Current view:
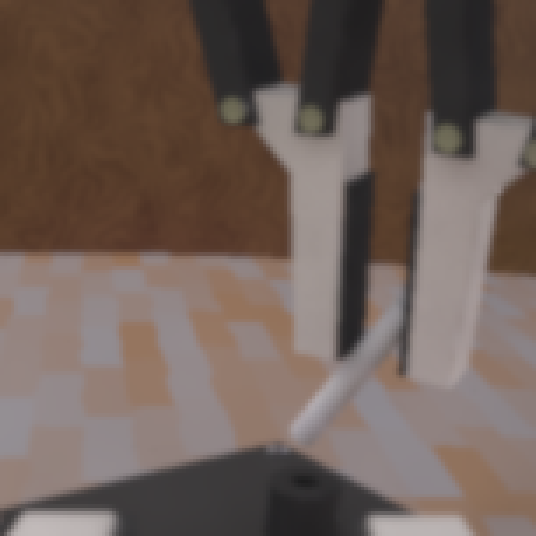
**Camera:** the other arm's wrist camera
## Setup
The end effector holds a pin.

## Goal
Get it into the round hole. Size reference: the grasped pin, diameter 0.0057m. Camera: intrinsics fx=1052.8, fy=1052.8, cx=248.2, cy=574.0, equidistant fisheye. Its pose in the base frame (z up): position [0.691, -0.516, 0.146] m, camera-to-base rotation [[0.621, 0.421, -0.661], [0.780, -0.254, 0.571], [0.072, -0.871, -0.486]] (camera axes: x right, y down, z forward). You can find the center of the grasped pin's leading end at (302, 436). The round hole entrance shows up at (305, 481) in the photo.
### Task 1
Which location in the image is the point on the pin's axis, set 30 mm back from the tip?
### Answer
(387, 333)

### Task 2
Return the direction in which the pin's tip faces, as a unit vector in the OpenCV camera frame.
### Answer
[-0.50, 0.56, 0.66]

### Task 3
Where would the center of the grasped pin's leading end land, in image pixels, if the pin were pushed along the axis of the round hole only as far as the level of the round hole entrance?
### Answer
(298, 476)

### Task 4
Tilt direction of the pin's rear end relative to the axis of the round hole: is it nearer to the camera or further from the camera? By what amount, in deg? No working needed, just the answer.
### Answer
nearer, 17 degrees

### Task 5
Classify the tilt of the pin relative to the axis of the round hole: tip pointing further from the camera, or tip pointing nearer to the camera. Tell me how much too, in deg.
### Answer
further, 17 degrees

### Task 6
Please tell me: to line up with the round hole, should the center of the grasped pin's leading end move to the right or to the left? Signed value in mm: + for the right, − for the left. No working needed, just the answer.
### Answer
1.6

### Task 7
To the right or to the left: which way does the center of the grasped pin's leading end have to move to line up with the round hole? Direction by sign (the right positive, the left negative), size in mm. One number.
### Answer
1.6

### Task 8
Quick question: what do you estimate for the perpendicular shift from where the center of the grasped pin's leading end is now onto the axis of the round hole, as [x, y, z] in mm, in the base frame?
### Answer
[2.8, -0.4, 0.0]

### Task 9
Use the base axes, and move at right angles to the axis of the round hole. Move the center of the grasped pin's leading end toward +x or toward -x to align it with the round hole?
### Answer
+x

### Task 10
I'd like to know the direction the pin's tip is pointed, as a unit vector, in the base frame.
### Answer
[-0.51, -0.16, -0.85]

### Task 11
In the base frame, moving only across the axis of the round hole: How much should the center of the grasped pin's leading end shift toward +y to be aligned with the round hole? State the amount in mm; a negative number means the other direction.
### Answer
-0.4

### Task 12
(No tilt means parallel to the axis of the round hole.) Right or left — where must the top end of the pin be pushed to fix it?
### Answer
It must be pushed to the left.

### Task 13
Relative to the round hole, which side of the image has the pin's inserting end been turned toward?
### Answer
Left
